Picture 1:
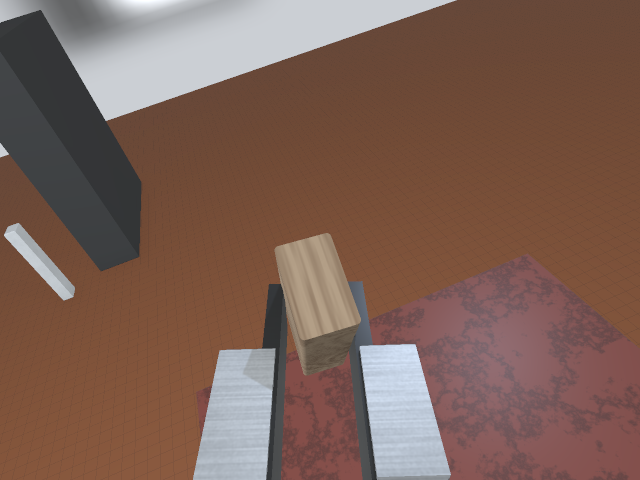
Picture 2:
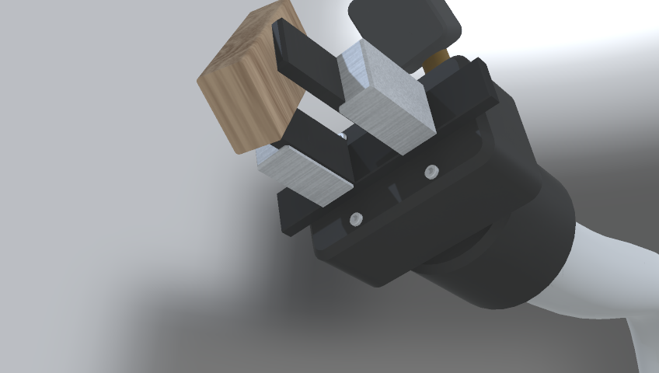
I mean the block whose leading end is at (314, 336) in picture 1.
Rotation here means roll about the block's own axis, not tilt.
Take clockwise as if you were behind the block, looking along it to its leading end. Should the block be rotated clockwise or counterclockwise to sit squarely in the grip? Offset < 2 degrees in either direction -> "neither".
Clockwise
